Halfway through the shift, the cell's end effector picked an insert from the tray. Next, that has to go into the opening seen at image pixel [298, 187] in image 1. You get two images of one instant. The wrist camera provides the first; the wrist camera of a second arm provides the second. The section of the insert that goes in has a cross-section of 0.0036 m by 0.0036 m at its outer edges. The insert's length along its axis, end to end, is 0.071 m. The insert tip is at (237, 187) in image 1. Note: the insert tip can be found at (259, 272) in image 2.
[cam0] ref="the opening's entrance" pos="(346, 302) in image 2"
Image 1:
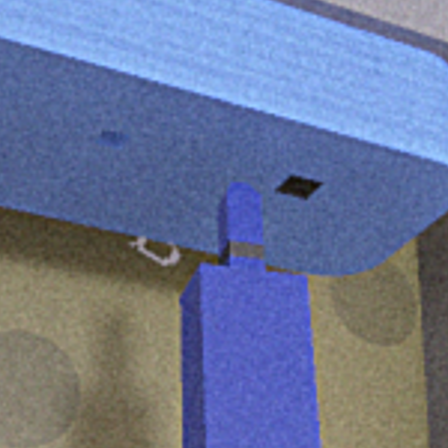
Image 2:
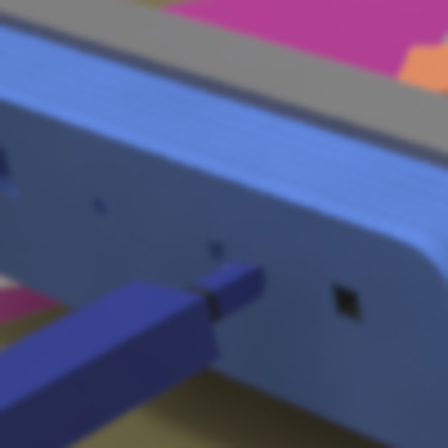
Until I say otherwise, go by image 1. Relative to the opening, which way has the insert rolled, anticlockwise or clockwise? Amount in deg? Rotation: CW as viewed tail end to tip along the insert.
Hard to tell from this view: probably between 12° clockwise and 22° anticlockwise. A closer look or another angle would help.

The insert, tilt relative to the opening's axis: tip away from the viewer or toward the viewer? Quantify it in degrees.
0°

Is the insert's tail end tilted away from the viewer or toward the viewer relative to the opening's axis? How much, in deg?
0°

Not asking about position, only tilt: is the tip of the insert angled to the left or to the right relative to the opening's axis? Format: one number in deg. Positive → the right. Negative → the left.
-3

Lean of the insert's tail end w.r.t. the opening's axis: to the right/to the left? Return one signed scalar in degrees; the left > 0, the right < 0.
-3

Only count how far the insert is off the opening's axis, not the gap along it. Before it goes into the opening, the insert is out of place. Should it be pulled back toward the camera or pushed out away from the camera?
Pushed out

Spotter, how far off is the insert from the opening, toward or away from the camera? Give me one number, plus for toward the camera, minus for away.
+6.7 mm
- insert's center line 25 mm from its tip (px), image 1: (249, 417)
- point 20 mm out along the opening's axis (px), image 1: (301, 354)
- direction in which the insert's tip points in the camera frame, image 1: [-0.06, -0.89, 0.46]
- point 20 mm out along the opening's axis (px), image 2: (202, 388)
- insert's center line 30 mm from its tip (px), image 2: (28, 402)
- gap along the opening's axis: 4.1 mm
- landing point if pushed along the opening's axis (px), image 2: (287, 257)
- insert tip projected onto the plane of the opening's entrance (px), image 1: (238, 153)
